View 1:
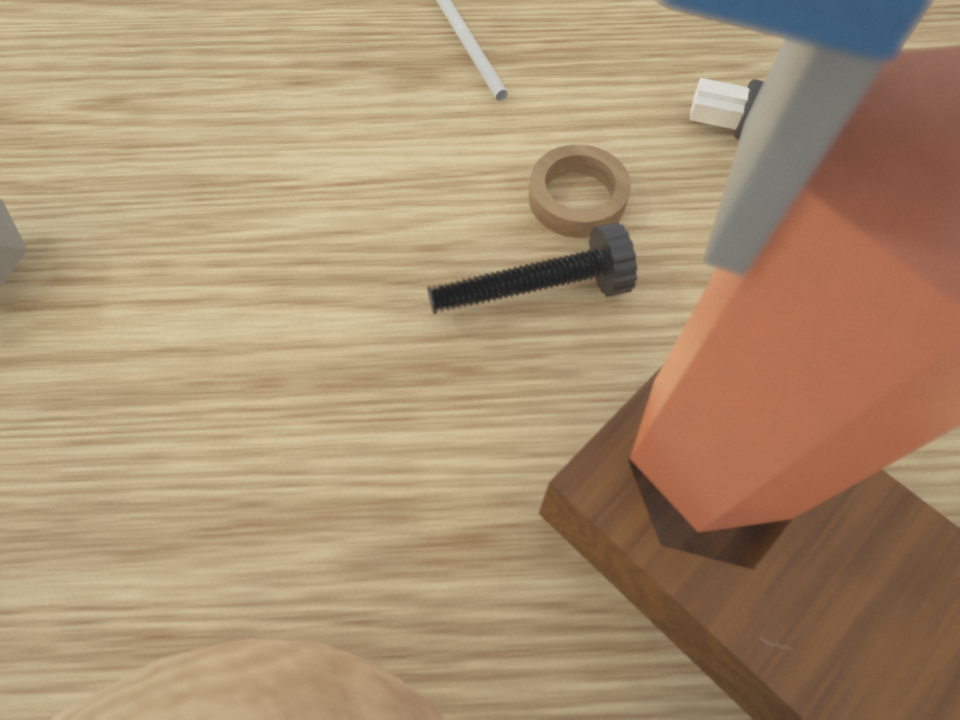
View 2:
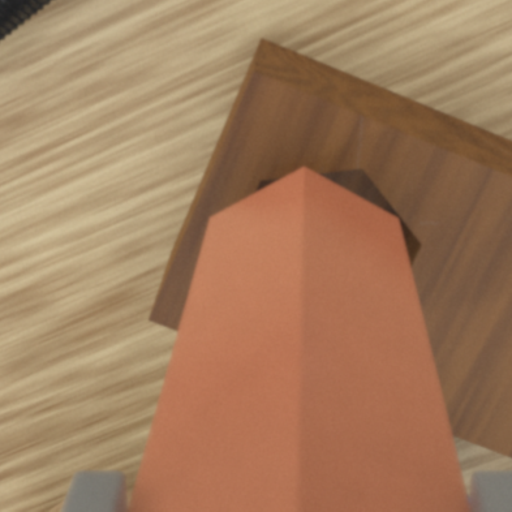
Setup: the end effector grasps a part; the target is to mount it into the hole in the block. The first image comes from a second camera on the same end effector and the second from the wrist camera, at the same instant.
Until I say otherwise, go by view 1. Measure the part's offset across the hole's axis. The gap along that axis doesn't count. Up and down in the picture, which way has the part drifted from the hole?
Up
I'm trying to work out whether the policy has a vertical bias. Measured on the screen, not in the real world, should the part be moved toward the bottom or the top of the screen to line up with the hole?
Bottom
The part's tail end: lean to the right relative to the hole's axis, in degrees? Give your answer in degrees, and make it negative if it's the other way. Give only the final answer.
-0.3
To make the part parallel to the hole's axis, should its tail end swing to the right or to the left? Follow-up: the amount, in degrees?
Right, 0.3°
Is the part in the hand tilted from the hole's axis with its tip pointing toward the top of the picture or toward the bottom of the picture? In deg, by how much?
Down, 0.4°
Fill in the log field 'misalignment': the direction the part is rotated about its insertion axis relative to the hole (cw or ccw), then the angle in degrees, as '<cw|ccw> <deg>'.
ccw 22.8
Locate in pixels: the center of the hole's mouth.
(714, 482)
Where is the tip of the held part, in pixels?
(719, 446)
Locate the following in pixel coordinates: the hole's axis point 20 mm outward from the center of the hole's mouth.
(752, 449)
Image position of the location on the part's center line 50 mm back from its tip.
(855, 305)
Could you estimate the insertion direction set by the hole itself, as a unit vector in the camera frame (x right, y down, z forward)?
[0.00, 0.45, 0.89]
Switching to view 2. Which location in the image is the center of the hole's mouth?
(321, 256)
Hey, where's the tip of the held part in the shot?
(304, 268)
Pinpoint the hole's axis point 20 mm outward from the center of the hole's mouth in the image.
(324, 317)
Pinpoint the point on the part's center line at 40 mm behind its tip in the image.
(301, 433)
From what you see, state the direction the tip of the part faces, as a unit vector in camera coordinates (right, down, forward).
[0.01, -0.21, 0.98]
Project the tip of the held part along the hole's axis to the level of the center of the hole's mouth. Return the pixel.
(304, 239)
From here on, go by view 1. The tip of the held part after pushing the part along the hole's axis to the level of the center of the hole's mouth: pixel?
(703, 462)
